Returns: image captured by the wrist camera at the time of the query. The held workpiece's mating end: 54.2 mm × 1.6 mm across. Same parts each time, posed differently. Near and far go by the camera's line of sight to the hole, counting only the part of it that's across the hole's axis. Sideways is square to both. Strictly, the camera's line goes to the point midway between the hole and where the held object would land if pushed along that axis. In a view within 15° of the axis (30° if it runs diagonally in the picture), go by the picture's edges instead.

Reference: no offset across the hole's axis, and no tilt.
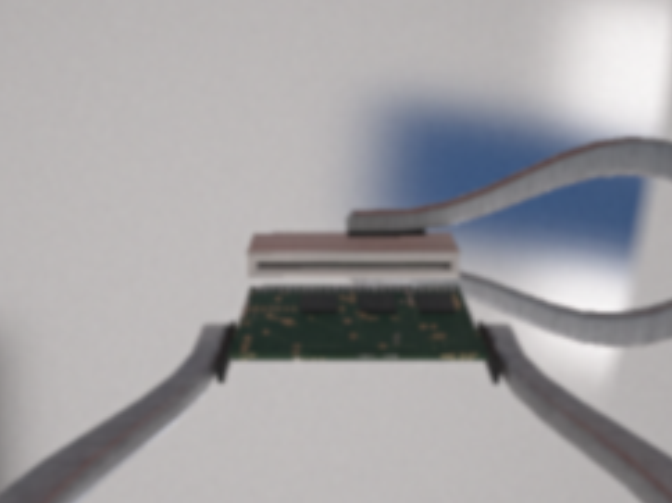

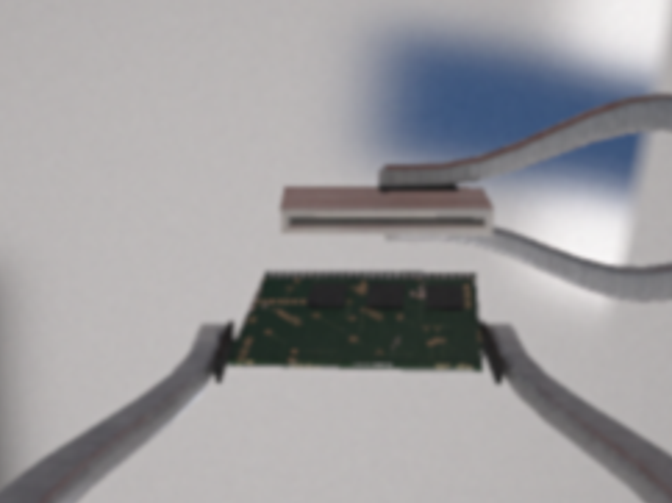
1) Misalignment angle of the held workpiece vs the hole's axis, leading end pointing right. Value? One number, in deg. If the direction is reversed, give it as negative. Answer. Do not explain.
6
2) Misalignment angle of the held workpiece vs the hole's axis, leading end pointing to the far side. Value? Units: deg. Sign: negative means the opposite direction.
-2
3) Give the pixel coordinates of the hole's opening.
[387, 221]
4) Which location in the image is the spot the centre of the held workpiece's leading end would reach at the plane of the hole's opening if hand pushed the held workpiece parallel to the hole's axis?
[367, 242]
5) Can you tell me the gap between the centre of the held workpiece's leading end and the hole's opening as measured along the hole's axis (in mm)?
23.9 mm

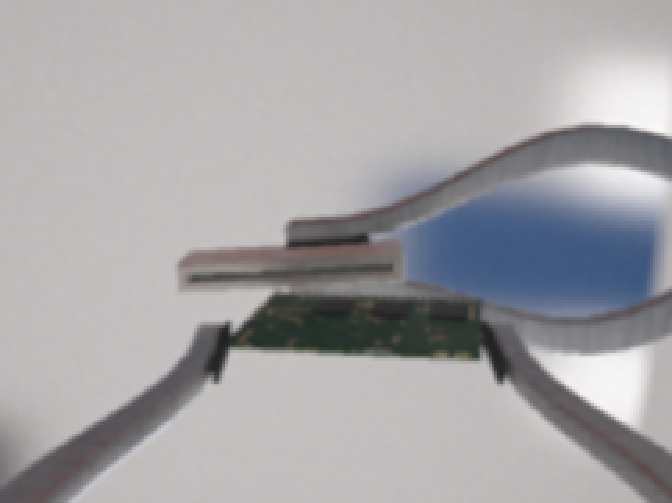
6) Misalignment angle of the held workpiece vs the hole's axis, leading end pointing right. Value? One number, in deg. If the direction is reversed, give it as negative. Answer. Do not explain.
9
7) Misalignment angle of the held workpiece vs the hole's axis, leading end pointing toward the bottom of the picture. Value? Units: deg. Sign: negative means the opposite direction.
-1
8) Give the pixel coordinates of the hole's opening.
[289, 273]
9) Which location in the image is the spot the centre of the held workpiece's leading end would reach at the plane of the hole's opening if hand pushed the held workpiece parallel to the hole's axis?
[376, 293]
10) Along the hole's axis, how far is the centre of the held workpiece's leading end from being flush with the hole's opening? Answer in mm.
Can't tell exactly from nearly end-on: probably 0 to 21 mm. A look from the side would settle it.

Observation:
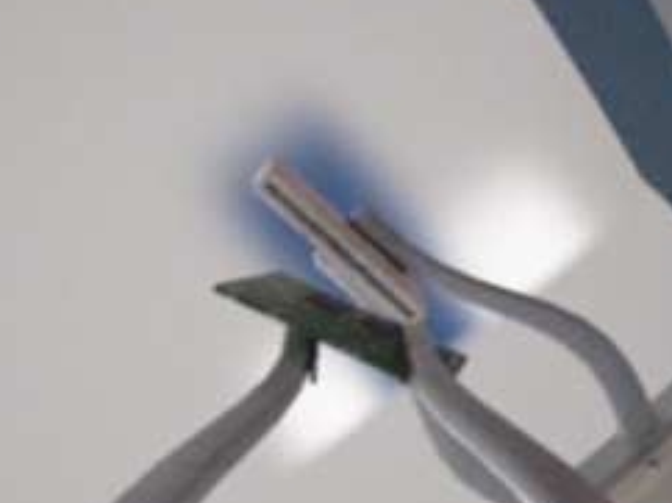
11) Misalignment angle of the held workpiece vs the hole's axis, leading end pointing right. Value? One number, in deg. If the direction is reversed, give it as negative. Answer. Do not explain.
13
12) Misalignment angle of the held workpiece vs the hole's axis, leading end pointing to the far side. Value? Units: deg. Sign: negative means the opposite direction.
14
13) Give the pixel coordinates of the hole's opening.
[341, 251]
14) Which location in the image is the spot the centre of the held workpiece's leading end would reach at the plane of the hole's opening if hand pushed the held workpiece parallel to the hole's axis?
[371, 293]
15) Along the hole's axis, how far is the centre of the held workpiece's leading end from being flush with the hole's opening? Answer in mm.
Can't tell exactly at this size: probably 9 to 34 mm. A closer look would settle it.

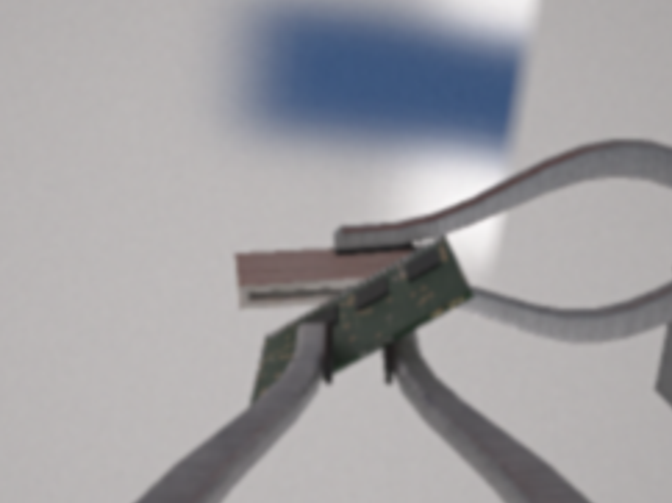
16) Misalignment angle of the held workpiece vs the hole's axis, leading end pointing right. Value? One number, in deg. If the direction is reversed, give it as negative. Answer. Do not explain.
6
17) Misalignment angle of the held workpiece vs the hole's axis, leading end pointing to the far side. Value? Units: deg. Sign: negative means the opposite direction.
9
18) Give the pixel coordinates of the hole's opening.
[349, 291]
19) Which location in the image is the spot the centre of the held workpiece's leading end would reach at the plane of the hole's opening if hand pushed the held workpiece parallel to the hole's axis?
[349, 273]
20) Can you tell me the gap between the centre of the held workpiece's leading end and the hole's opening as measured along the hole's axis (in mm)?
9.3 mm

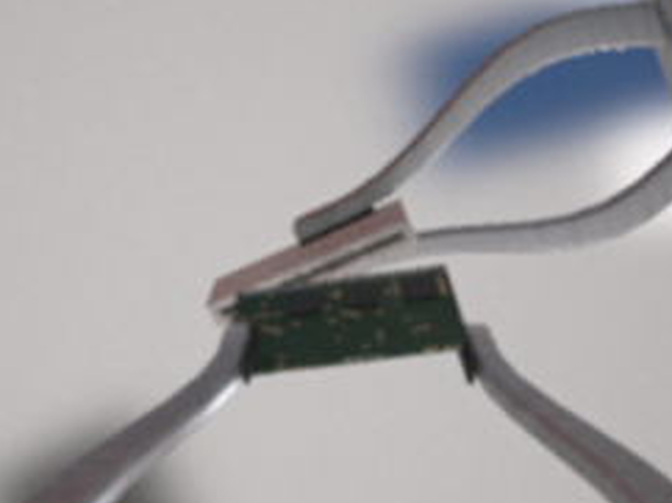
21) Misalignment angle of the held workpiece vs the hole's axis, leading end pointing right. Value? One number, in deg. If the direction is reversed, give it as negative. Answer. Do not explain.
0
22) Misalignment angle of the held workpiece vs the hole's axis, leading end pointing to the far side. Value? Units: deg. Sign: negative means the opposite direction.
-2
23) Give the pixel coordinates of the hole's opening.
[310, 274]
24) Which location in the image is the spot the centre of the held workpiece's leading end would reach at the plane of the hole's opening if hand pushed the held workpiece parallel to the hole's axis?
[340, 265]
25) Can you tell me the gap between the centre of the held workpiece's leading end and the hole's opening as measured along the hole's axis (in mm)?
12.0 mm

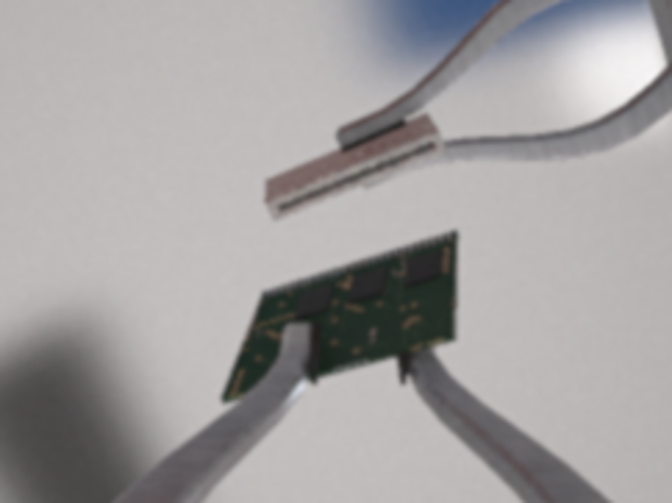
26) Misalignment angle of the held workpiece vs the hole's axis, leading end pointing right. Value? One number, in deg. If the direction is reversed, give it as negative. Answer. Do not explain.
12
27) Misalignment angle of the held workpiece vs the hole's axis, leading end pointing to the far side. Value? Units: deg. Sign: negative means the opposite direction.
-2
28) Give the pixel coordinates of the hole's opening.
[355, 176]
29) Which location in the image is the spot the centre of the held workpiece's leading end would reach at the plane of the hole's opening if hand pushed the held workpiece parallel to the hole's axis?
[341, 182]
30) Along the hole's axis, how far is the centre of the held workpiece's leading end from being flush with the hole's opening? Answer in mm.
Can't tell exactly at this size: probably 52 to 81 mm. A closer look would settle it.

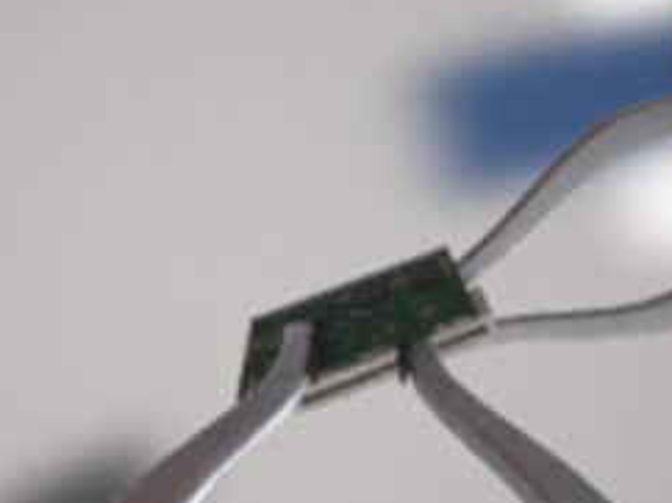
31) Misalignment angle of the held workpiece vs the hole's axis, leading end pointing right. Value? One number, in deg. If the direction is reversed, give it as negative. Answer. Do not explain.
-1
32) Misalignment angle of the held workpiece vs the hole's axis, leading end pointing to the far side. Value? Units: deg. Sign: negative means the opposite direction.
-2
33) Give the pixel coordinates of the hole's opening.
[392, 365]
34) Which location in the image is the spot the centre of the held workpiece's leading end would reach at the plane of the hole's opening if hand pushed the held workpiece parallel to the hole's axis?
[348, 283]
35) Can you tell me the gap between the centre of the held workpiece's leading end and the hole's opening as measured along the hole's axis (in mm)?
0.5 mm
